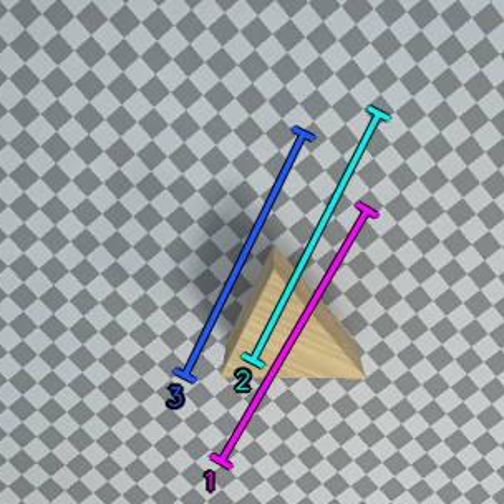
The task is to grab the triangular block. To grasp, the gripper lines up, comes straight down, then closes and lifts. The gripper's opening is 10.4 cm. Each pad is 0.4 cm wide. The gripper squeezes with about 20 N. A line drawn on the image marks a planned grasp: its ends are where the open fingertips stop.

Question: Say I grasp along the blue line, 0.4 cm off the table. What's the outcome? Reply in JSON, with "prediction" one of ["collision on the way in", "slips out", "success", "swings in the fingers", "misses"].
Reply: {"prediction": "misses"}
